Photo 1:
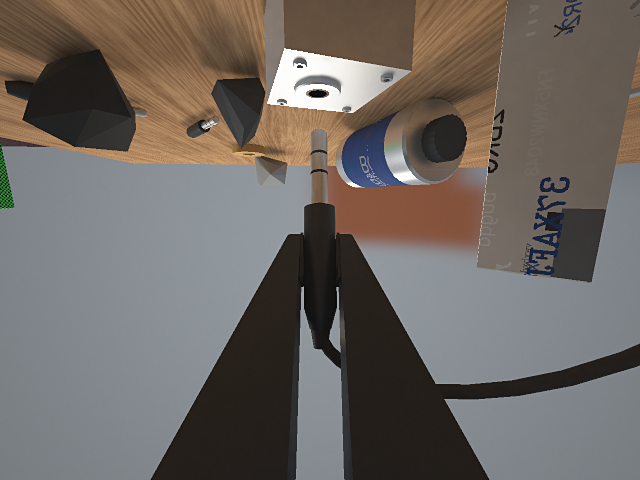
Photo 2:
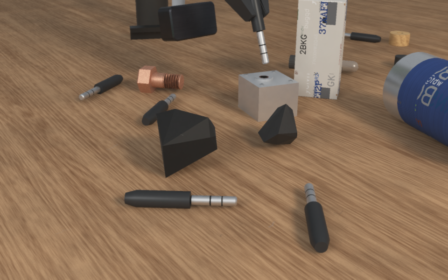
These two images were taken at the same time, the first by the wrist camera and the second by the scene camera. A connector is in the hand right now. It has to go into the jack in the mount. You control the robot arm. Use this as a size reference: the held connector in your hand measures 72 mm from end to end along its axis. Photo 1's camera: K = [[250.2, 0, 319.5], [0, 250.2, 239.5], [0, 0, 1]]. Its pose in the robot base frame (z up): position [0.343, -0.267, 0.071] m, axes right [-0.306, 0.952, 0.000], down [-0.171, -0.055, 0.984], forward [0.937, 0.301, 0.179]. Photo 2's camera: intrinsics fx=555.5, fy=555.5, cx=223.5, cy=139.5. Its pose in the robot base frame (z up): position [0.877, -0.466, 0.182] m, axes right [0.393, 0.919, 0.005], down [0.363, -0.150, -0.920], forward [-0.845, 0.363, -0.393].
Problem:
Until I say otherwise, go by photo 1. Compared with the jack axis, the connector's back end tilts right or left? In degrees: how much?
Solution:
0°
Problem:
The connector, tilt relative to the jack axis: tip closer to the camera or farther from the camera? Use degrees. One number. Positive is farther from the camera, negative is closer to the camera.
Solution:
20
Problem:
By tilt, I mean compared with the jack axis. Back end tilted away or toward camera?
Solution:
toward
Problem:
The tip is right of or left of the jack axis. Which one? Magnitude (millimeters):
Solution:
Right, 0.4 mm
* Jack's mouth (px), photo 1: [317, 93]
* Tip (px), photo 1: [318, 132]
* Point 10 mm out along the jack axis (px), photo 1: [317, 122]
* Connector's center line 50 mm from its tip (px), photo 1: [320, 263]
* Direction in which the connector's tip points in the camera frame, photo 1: [-0.01, -0.99, 0.16]
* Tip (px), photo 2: [266, 63]
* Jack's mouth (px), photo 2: [263, 76]
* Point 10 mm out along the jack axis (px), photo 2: [264, 66]
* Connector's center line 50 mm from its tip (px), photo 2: [254, 8]
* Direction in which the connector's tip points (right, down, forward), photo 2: [0.21, 0.97, 0.13]
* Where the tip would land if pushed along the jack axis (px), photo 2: [265, 77]
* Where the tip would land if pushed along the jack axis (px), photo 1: [318, 95]
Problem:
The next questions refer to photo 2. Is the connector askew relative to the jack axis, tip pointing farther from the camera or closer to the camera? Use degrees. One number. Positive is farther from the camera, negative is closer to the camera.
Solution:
-14
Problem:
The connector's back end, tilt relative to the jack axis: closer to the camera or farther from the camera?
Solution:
Farther
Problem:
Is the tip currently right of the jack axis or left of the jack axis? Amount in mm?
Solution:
Right, 1.5 mm
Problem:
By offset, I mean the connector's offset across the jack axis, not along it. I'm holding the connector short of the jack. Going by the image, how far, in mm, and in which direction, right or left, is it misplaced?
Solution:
1.5 mm, right
